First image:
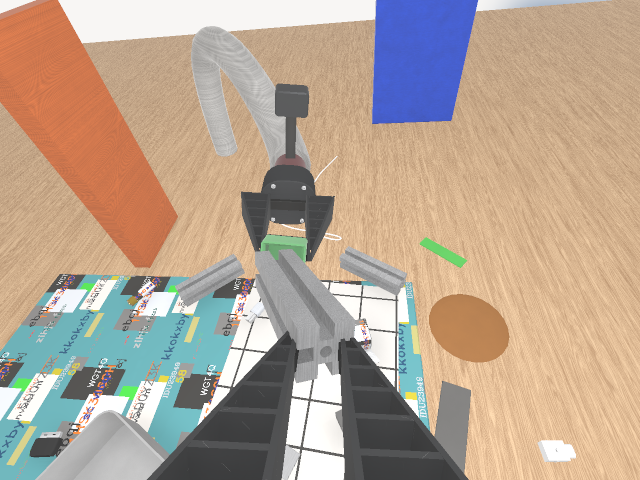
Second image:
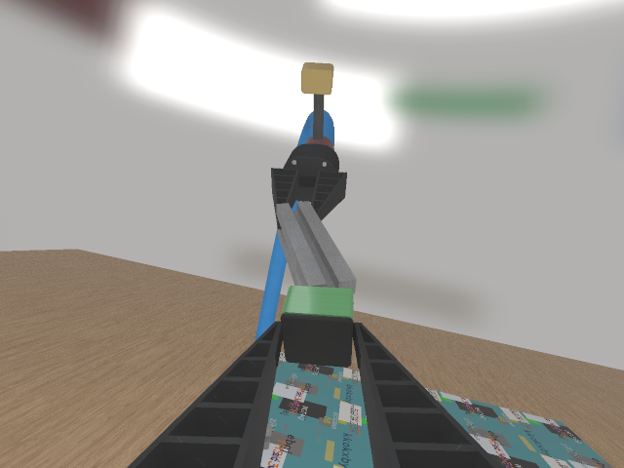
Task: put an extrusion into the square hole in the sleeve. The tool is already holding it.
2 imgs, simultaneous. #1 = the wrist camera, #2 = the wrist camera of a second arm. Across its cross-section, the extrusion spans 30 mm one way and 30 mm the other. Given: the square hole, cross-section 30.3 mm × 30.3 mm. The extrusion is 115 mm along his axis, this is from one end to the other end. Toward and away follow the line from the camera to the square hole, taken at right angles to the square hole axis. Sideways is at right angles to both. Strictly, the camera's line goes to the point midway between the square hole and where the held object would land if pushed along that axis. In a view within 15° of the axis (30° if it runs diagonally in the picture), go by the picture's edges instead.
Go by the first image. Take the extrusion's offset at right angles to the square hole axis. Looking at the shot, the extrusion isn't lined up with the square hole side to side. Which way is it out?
Left

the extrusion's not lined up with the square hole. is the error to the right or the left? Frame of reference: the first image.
to the left

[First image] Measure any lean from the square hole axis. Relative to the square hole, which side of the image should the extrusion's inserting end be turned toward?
Right

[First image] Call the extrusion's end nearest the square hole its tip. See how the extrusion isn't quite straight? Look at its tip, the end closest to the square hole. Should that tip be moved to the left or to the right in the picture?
Right

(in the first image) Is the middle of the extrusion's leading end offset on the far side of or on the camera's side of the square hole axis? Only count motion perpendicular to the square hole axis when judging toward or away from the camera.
Far side

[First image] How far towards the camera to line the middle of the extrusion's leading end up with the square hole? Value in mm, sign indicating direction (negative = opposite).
2.3
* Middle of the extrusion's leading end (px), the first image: [273, 267]
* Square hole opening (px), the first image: [282, 264]
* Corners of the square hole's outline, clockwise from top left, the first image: [265, 245], [301, 248], [299, 282], [263, 279]
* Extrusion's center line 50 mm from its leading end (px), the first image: [290, 294]
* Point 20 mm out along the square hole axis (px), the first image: [279, 272]
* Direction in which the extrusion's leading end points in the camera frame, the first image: [-0.34, -0.28, 0.90]
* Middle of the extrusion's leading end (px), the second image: [331, 301]
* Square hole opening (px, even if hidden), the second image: [321, 310]
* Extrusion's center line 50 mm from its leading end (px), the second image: [311, 256]
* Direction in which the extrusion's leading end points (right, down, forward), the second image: [0.25, 0.50, -0.83]
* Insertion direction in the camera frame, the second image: [-0.13, 0.52, -0.84]
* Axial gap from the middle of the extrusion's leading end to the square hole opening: 8.7 mm
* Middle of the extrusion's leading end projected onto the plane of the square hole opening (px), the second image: [330, 312]
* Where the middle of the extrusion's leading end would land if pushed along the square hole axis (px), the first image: [275, 264]
